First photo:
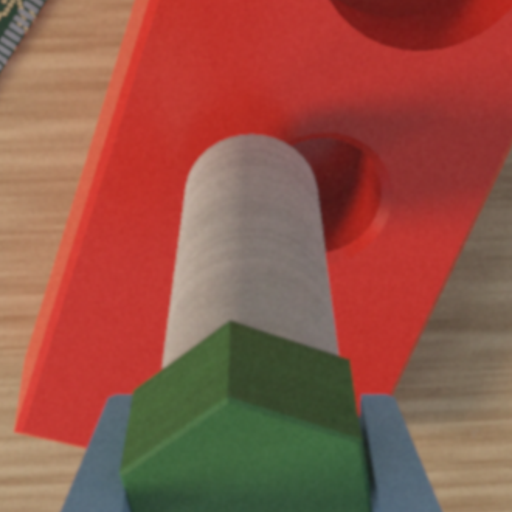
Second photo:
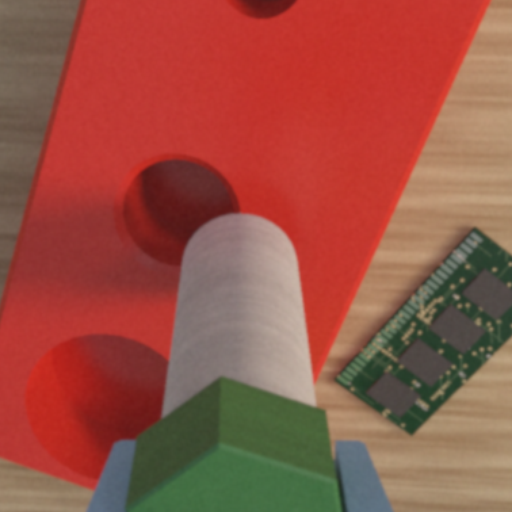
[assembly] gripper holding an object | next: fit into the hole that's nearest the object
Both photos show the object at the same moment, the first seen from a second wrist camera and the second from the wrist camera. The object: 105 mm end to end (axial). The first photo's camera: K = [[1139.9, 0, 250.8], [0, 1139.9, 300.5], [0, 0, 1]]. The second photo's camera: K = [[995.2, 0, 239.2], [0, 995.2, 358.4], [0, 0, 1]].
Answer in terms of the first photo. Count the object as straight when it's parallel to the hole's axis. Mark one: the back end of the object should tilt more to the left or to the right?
right
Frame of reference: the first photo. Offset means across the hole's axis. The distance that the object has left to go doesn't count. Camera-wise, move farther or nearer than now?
Farther
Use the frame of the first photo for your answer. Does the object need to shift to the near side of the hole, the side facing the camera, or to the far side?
far
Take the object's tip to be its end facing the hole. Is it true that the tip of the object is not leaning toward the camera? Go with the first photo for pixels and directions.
Yes
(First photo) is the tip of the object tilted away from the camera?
yes
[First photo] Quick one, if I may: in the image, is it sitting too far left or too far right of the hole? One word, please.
left
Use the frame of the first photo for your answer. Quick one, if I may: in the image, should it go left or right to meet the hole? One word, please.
right
